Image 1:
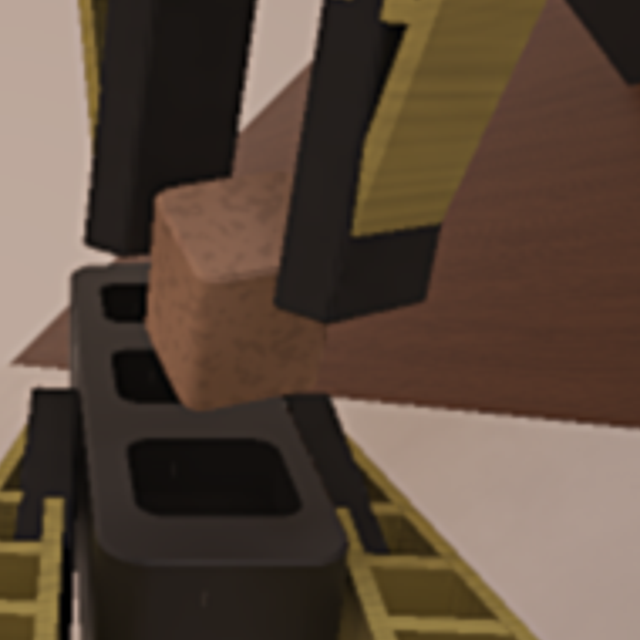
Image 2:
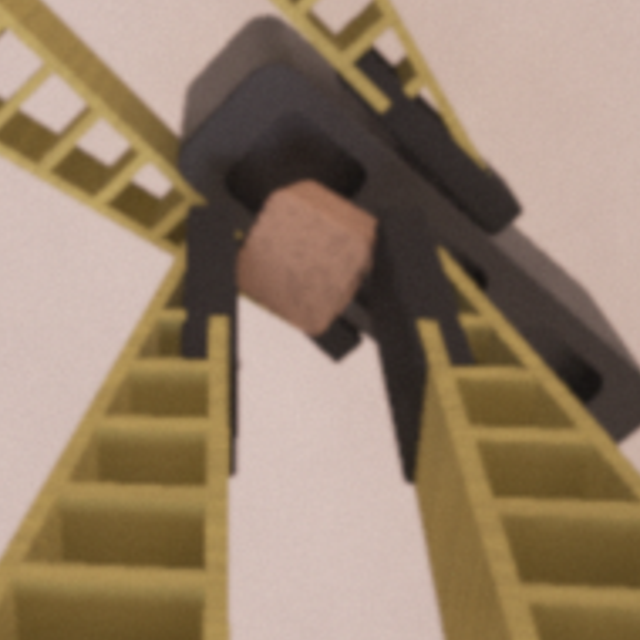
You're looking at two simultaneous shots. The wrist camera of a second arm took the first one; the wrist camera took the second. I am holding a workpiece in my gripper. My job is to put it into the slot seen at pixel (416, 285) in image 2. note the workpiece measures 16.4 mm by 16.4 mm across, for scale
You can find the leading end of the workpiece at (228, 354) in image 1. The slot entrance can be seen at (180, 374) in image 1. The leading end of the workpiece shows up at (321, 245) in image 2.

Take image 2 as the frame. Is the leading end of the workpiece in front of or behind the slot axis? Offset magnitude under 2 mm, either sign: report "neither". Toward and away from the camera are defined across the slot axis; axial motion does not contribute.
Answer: in front
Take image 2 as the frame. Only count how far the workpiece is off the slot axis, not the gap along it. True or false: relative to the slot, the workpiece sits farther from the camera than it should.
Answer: False
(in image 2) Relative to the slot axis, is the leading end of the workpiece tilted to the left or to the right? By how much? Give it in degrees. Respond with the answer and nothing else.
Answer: right, 10°
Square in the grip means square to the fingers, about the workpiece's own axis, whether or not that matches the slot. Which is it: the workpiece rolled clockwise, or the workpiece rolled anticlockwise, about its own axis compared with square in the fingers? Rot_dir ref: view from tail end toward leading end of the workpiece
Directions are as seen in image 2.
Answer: clockwise
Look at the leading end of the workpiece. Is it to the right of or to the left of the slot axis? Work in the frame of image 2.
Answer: left
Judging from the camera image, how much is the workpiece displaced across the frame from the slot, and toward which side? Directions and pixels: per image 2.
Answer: 13.0 mm toward the left
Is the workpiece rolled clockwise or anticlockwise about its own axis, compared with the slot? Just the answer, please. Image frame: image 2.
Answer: anticlockwise
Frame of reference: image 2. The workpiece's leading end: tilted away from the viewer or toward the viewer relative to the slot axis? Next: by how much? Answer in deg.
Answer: away, 19°
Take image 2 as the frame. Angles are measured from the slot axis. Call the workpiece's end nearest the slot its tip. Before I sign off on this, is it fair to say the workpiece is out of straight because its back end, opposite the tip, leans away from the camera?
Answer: No
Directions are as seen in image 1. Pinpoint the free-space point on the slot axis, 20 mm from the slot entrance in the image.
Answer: (187, 238)
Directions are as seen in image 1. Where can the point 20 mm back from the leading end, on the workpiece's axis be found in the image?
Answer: (247, 222)
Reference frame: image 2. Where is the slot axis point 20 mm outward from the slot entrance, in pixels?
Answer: (437, 339)
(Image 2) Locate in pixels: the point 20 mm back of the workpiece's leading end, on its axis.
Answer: (296, 263)
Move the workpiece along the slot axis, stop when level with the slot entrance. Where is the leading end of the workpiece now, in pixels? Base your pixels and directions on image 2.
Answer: (315, 217)
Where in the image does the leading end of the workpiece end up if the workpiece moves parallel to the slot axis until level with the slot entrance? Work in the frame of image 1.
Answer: (222, 445)
